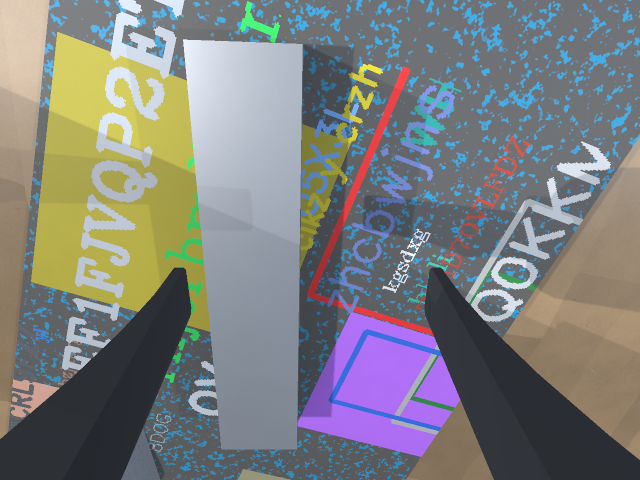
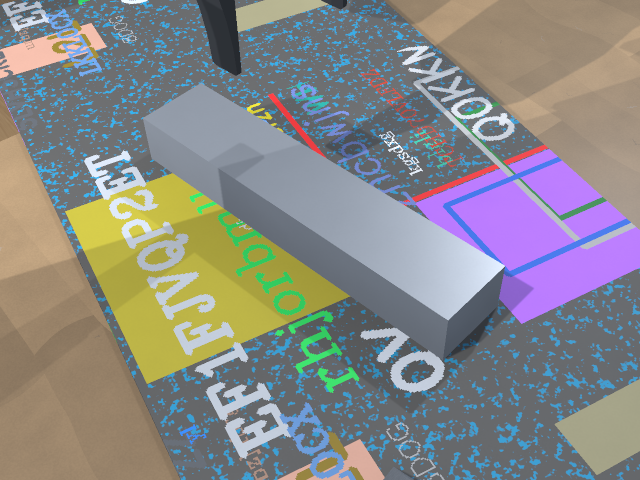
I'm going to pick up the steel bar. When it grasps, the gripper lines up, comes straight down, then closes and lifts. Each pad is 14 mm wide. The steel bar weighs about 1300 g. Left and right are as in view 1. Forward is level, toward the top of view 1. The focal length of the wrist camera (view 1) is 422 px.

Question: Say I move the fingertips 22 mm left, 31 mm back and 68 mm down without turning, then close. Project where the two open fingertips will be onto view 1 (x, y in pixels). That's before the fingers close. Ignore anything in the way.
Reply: [188, 269] and [331, 268]

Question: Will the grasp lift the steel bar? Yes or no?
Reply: Yes

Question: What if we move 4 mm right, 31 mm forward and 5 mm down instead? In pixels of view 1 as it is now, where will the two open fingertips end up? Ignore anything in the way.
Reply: [192, 164] and [449, 165]

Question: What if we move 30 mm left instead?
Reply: [69, 290] and [310, 290]

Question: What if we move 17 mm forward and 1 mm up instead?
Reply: [177, 229] and [435, 230]

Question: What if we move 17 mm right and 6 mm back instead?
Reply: [256, 307] and [487, 306]
